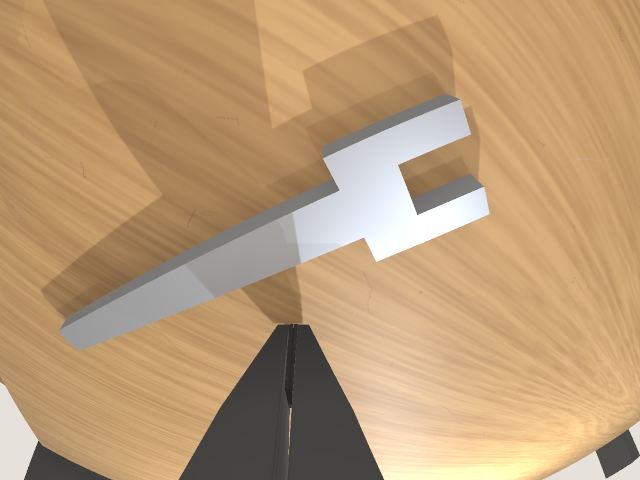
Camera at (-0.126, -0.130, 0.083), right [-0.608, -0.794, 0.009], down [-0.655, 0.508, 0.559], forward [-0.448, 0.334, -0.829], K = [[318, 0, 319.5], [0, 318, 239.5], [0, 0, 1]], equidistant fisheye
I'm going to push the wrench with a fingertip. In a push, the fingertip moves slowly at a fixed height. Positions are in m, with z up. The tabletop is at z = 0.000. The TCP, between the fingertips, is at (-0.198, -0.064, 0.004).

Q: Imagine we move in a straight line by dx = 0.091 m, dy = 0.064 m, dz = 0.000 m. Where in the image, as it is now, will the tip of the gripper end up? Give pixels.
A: (48, 263)

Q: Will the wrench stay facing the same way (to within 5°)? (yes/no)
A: no
